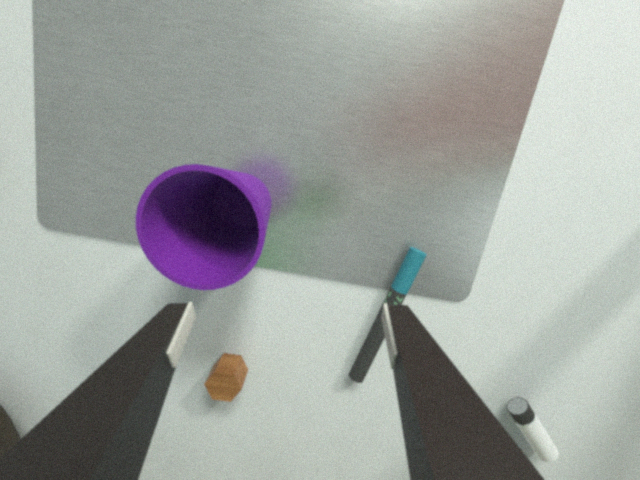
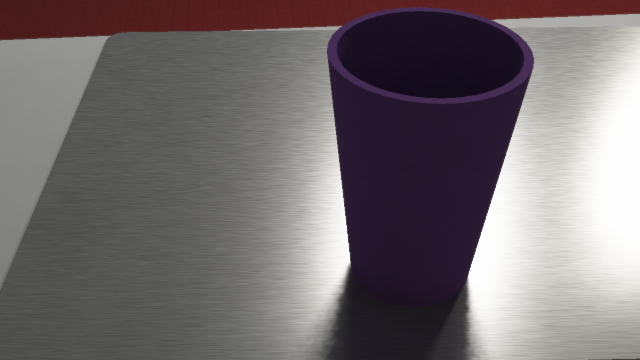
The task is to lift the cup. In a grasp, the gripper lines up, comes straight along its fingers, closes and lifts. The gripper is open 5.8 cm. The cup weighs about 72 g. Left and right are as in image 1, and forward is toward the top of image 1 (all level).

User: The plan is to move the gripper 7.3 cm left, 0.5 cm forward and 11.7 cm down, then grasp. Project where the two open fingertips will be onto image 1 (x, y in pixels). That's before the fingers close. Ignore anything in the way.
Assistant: (144, 219) and (235, 219)

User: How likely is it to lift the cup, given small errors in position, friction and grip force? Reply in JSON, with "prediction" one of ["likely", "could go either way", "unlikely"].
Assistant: {"prediction": "likely"}

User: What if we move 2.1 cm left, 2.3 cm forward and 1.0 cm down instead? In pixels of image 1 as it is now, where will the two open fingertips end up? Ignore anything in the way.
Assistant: (133, 227) and (313, 228)

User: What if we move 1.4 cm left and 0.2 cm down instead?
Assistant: (152, 305) and (336, 307)

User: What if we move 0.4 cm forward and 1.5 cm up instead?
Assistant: (172, 322) and (392, 324)

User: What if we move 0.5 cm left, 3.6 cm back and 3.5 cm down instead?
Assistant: (219, 347) and (352, 348)

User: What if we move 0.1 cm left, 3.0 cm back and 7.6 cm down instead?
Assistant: (247, 296) and (353, 296)

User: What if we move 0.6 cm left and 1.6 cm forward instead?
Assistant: (170, 259) and (366, 261)

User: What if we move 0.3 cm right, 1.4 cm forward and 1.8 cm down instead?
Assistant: (216, 249) and (383, 250)

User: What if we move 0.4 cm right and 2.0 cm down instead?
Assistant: (224, 284) and (382, 285)
